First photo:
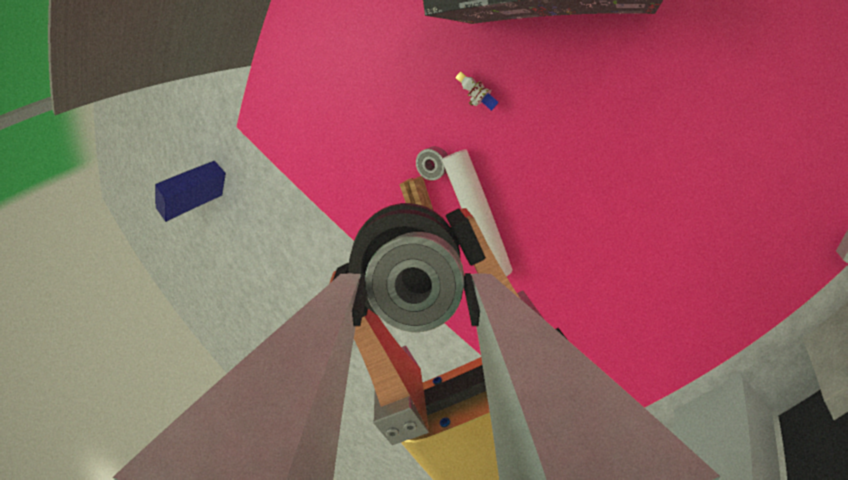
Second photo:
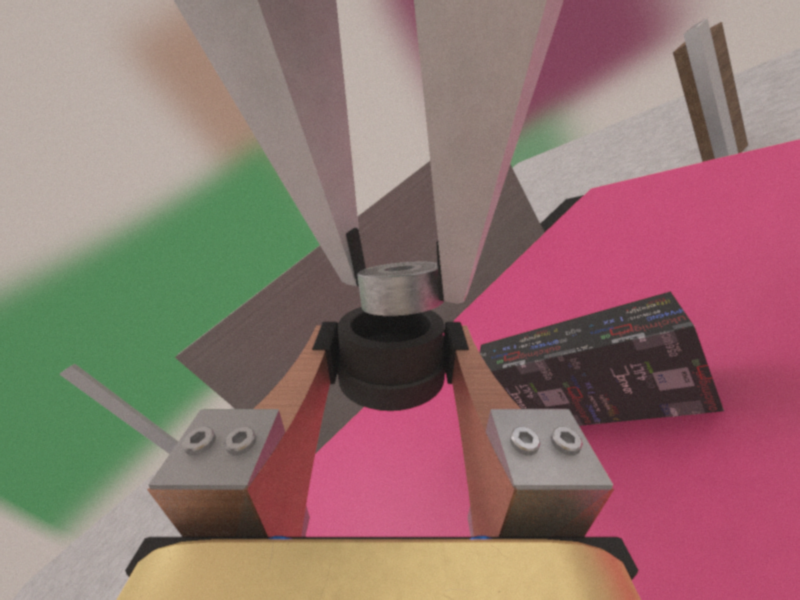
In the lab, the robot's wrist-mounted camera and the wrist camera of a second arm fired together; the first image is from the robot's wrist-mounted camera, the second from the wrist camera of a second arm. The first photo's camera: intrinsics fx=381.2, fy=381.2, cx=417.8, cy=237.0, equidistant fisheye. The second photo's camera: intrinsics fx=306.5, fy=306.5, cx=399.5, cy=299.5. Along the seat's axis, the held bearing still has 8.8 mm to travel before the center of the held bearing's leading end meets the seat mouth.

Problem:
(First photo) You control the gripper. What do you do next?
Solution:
Swing the held bearing's tail end 8 degrees right and 4 degrees farther from the camera, pivoting on its leading end. Shift the held bearing 4.9 mm left. Then slide it straight in.
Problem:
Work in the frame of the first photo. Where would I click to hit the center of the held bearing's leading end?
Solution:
(418, 276)
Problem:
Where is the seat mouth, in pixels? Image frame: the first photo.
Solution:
(404, 269)
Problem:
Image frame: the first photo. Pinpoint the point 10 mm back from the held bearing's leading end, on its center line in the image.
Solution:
(414, 283)
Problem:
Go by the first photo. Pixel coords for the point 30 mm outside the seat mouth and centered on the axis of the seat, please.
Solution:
(401, 298)
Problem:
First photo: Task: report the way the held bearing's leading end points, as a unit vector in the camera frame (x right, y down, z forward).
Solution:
[0.13, -0.11, 0.99]
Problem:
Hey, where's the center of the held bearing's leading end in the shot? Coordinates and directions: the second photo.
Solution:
(402, 302)
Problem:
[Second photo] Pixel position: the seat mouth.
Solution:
(391, 322)
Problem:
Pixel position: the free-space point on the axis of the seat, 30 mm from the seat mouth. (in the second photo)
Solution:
(390, 242)
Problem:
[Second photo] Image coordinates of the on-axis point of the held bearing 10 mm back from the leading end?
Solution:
(400, 275)
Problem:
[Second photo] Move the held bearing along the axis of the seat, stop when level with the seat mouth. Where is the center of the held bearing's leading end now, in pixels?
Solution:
(402, 324)
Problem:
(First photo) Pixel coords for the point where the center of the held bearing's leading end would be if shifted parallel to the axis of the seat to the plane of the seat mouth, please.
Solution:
(418, 269)
